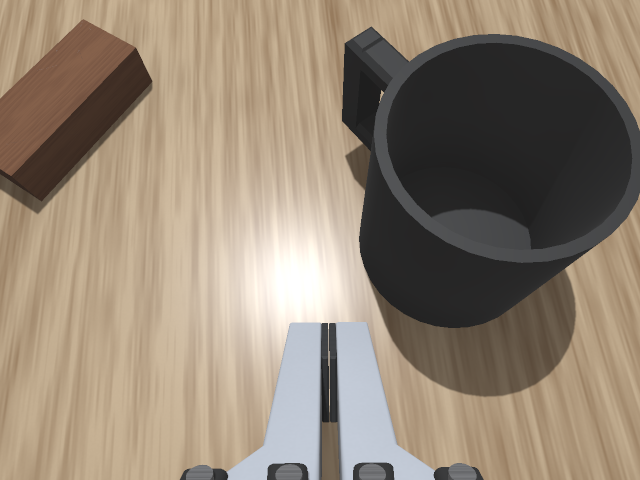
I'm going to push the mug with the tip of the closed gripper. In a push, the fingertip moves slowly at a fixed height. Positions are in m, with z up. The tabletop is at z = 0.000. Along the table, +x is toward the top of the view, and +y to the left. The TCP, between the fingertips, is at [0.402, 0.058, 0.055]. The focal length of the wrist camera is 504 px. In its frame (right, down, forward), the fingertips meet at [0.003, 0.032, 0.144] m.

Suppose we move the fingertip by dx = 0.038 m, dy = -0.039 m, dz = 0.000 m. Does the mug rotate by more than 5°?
Yes
